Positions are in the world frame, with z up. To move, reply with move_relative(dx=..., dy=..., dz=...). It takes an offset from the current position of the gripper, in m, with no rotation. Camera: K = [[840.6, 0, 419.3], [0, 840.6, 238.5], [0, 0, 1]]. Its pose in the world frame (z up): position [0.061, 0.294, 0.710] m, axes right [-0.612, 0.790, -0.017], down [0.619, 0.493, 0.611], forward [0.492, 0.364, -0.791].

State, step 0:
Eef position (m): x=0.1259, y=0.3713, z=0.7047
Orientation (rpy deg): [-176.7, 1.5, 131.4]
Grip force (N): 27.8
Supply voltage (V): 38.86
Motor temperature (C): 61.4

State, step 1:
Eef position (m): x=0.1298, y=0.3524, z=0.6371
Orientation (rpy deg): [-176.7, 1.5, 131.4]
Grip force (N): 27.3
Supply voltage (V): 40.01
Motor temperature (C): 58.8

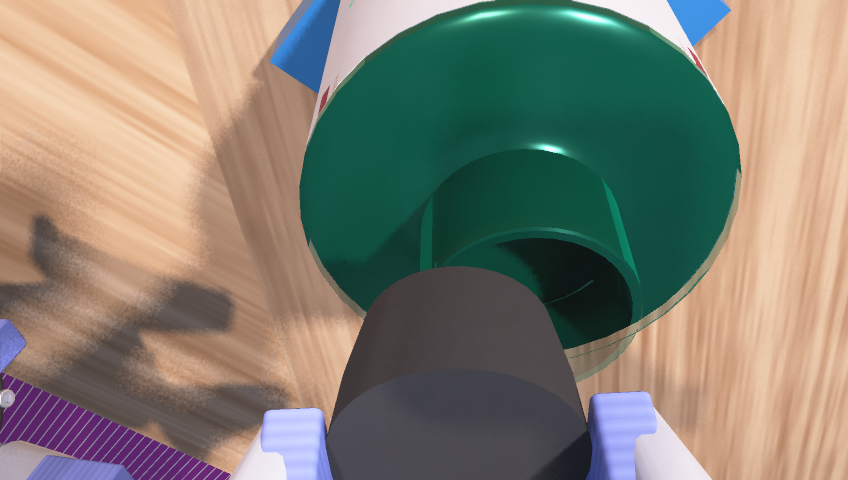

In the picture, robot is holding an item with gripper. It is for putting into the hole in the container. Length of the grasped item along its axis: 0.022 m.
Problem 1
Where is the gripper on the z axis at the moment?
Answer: 0.6371
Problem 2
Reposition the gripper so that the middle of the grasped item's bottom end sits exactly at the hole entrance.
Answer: move_relative(dx=-0.0026, dy=0.0138, dz=-0.0116)
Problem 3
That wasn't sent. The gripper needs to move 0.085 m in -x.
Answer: move_relative(dx=-0.0850, dy=0.0000, dz=0.0000)
